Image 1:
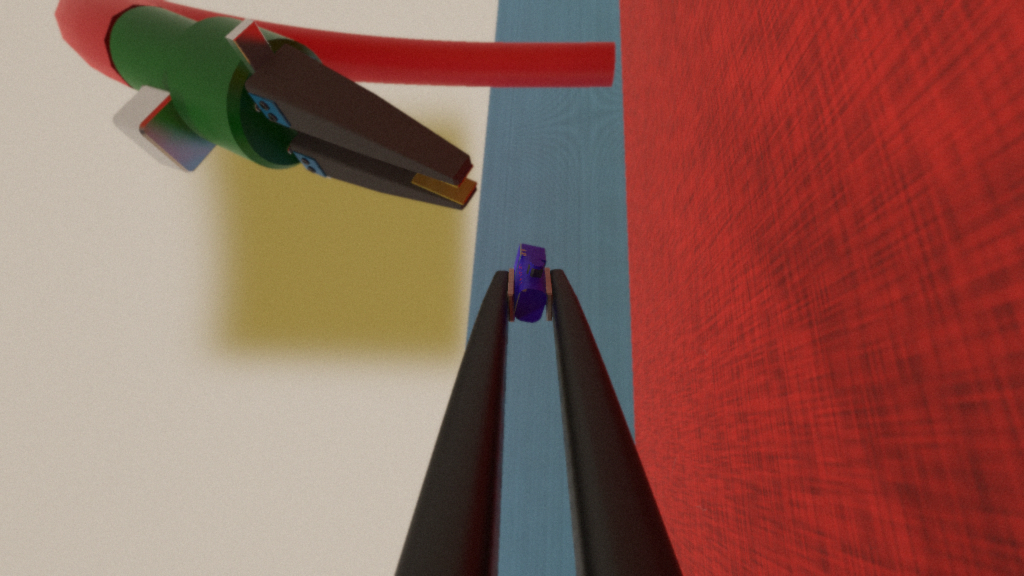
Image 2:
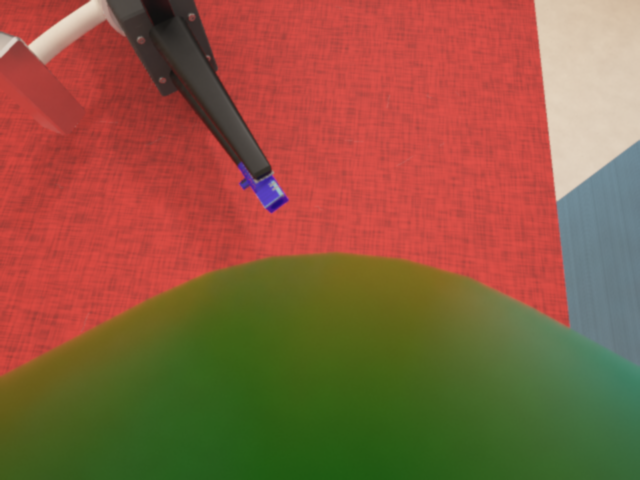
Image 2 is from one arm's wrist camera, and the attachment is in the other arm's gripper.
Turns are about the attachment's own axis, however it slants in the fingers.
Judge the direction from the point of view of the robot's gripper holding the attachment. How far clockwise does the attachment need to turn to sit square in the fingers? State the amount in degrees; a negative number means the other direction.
-14.6
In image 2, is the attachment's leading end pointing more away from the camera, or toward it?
toward
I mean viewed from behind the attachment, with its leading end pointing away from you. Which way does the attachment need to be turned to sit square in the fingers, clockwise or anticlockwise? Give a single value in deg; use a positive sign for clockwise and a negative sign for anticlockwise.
-14.6
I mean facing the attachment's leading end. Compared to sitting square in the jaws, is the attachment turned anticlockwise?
yes
